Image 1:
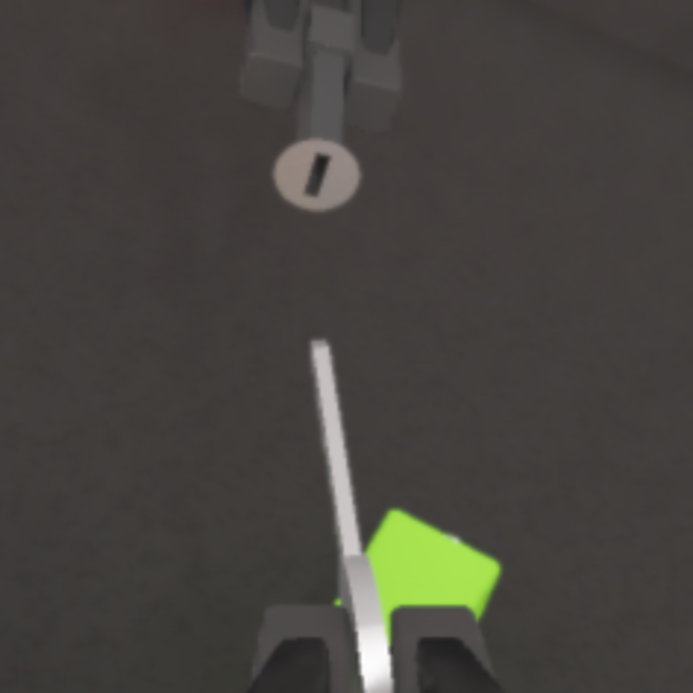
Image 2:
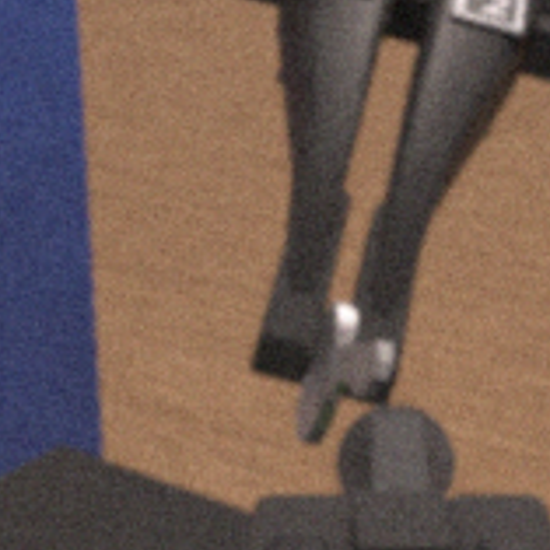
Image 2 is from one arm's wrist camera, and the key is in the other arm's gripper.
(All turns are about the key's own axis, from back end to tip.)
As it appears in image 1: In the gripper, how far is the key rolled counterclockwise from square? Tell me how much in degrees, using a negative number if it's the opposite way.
-1.3
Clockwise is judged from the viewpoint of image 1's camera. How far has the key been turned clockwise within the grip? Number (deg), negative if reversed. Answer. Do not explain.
1.3
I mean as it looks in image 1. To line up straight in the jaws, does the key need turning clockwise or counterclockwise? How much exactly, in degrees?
1.3° counterclockwise
